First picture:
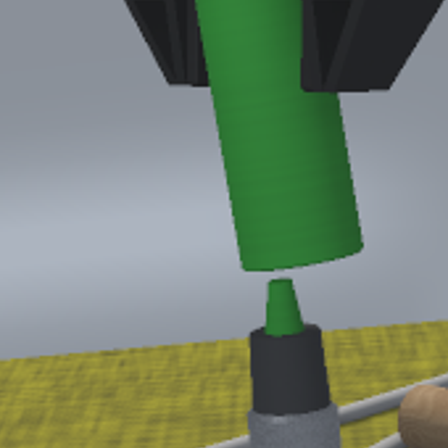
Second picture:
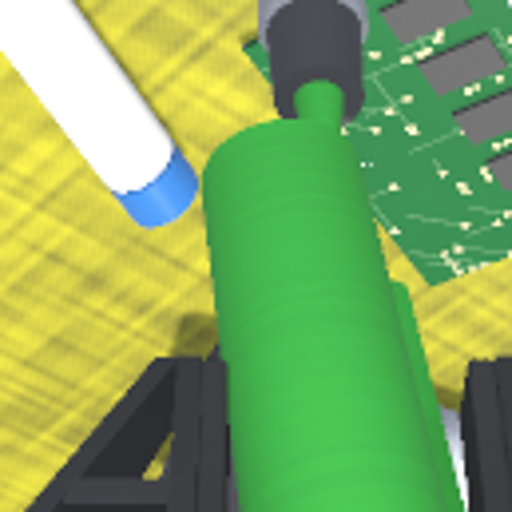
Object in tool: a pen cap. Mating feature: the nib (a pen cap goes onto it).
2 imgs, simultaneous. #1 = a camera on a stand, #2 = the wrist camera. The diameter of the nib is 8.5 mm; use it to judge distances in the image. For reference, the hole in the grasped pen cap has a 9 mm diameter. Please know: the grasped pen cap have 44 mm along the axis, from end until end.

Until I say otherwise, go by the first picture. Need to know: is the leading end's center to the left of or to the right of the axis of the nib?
Right
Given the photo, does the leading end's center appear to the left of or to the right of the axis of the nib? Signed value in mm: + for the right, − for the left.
2.6
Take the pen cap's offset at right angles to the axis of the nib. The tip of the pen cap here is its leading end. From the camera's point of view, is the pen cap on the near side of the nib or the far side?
The near side.
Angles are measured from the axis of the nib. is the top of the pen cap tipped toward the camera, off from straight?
no
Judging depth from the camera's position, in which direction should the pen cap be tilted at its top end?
Toward the camera's position
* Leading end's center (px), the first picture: [302, 260]
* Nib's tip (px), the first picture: [280, 280]
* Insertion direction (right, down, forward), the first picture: [0.12, 0.97, 0.20]
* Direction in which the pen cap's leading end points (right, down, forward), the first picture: [0.18, 0.98, 0.12]
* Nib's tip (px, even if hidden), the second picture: [322, 148]
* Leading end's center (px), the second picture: [280, 175]
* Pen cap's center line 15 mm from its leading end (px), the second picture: [309, 332]
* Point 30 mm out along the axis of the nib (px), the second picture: [350, 498]
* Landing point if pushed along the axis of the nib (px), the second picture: [279, 152]
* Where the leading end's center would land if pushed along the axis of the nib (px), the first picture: [304, 282]
